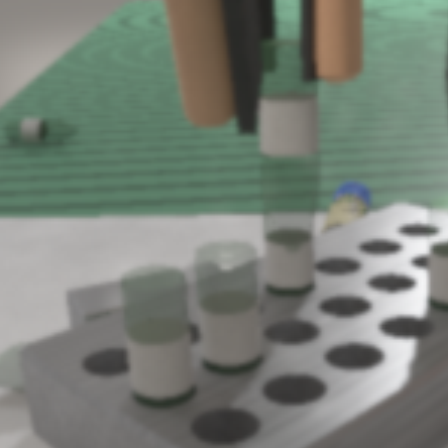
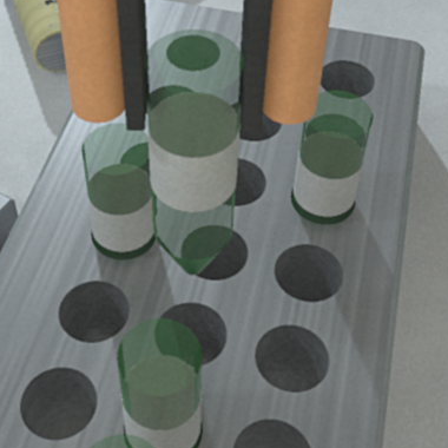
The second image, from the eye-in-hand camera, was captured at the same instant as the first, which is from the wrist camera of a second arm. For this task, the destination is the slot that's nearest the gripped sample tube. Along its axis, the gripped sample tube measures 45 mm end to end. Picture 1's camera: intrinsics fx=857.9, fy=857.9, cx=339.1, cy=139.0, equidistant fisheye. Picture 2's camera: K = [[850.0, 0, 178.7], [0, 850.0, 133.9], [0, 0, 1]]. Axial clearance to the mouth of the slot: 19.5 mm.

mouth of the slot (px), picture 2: (190, 333)
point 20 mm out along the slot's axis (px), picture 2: (191, 271)
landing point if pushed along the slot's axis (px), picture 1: (295, 330)
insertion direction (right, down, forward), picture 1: [0.01, 0.97, 0.23]
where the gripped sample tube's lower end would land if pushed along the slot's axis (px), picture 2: (192, 328)
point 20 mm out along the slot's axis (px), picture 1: (289, 249)
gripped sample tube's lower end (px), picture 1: (292, 250)
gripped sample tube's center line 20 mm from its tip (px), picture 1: (290, 161)
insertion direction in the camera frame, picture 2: [0.01, 0.68, 0.73]
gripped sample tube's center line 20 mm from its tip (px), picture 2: (193, 189)
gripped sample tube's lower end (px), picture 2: (192, 267)
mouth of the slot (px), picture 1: (292, 331)
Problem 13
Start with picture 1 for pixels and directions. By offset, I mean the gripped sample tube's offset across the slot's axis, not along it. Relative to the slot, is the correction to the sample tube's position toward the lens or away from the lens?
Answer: Toward the lens
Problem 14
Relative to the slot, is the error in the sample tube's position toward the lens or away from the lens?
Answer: Away from the lens
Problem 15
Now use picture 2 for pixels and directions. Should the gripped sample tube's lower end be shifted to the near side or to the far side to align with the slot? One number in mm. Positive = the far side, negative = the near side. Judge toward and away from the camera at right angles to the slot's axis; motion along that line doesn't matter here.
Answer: -1
